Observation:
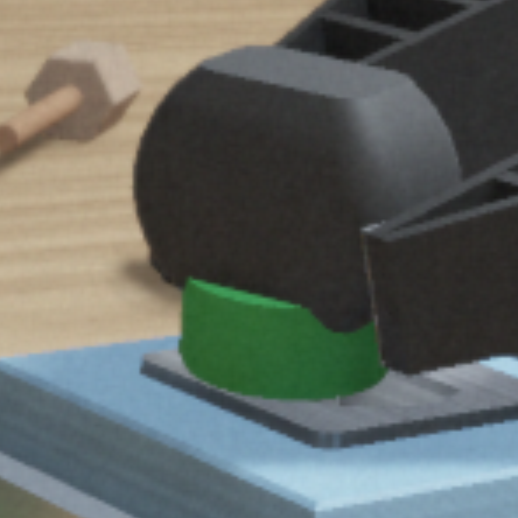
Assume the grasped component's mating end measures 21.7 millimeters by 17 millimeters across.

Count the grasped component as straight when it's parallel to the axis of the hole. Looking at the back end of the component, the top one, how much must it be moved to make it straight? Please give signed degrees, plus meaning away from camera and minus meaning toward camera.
+5°
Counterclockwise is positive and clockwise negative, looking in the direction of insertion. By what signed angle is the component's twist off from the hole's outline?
+21°
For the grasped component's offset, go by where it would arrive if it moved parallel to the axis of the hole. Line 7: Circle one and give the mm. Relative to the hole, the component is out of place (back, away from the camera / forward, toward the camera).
Forward, toward the camera, 10 mm
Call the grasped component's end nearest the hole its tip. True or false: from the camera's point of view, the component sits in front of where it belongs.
True
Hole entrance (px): (349, 375)
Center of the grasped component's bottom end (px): (284, 364)
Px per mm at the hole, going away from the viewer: 2.5
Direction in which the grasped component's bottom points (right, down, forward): [-0.07, 0.99, 0.15]
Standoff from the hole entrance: 3 mm
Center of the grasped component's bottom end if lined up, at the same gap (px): (351, 344)
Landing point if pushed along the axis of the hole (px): (282, 396)
